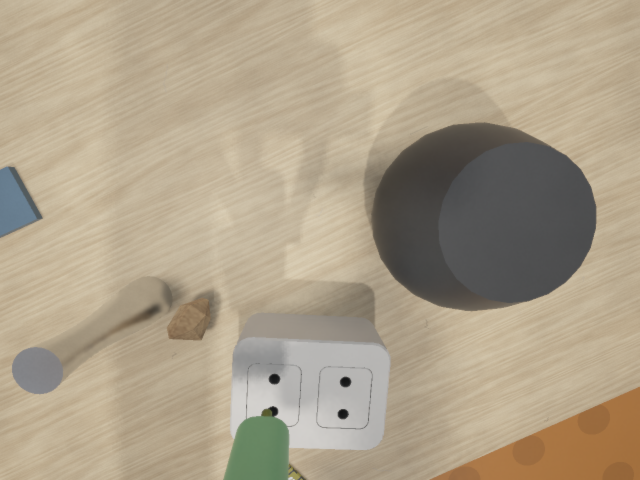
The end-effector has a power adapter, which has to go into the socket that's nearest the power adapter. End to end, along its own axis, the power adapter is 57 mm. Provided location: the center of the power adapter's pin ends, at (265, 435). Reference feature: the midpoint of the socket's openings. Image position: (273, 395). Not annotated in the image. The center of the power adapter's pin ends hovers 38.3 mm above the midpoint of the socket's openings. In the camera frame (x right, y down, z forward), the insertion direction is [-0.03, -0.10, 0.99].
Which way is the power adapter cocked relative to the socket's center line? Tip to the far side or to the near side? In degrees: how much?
far side, 4 degrees
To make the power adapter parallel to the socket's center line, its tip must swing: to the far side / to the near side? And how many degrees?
near side, 4 degrees
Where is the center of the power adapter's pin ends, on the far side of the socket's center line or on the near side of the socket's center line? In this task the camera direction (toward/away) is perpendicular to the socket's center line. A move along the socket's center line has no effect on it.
near side
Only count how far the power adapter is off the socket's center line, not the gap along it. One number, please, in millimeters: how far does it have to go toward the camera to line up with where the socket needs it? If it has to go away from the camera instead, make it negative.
-9.4 mm
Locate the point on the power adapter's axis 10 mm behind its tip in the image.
(262, 454)
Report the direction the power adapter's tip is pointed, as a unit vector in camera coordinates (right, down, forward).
[-0.05, -0.04, 1.00]
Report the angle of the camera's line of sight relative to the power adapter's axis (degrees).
37 degrees
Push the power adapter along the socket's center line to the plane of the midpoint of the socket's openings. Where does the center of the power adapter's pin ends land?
(274, 379)
